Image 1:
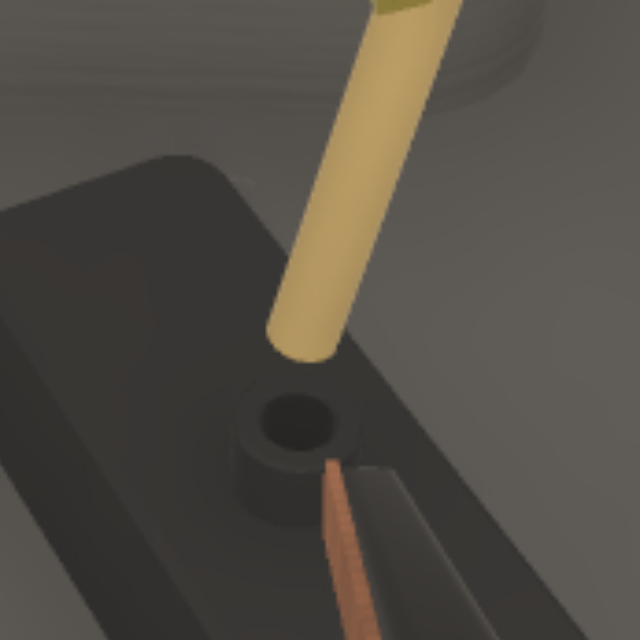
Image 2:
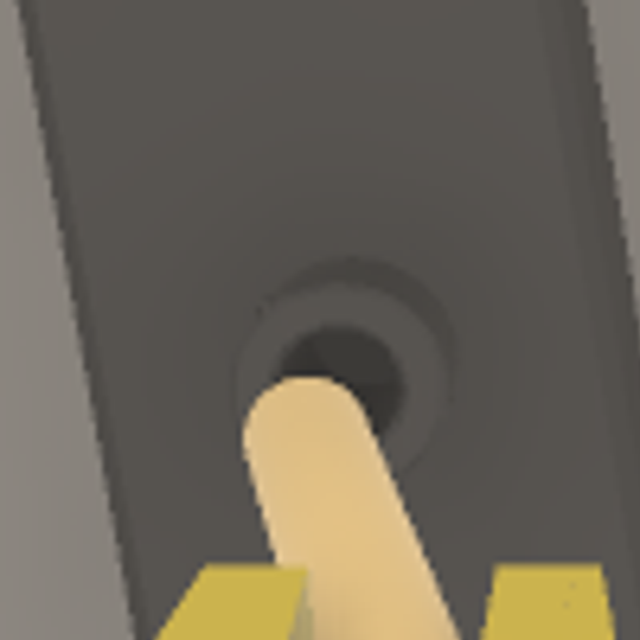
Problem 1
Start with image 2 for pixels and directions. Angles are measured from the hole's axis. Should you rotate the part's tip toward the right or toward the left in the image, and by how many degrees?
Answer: Toward the right, 11°
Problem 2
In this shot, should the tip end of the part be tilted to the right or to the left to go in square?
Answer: It should be tilted to the right.
